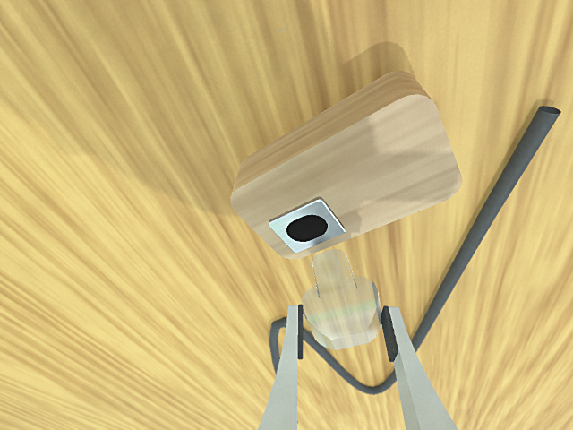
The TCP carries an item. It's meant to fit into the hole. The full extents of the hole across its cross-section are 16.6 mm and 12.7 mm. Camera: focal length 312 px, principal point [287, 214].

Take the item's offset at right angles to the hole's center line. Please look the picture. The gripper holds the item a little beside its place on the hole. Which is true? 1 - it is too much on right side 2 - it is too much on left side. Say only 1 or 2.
1
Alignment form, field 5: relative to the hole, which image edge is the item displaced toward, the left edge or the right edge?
Right edge
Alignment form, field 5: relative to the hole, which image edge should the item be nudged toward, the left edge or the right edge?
Left edge
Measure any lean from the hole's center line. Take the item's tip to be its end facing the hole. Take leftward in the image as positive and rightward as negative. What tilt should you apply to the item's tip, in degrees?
-7°
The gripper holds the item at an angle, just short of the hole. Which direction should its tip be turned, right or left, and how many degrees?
Right, 7 degrees
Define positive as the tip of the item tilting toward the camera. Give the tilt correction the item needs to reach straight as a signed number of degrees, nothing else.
3
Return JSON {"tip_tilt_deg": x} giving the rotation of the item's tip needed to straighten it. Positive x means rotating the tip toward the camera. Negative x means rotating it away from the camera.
{"tip_tilt_deg": 3}
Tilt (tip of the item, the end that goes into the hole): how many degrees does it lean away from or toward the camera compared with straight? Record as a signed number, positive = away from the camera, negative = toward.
3°
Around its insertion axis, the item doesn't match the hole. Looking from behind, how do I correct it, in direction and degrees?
Counter-clockwise by 17°
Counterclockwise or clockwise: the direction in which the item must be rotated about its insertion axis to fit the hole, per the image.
counterclockwise
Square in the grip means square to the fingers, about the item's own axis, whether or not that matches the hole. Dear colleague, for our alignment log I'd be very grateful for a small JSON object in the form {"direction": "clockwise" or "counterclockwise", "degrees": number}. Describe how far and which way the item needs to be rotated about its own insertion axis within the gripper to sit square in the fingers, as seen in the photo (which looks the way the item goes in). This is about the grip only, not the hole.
{"direction": "clockwise", "degrees": 15}
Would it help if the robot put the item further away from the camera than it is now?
No
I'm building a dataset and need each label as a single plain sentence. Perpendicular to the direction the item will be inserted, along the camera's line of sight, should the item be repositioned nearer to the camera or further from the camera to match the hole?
It should be repositioned nearer to the camera.
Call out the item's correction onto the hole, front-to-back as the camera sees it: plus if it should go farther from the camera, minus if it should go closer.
-14.6 mm
